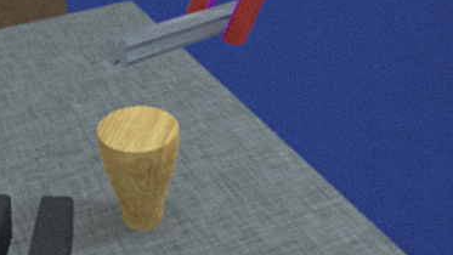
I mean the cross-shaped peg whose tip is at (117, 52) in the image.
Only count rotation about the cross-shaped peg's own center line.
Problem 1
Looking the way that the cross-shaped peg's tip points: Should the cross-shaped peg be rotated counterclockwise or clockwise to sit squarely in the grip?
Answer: clockwise

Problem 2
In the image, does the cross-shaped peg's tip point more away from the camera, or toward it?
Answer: toward
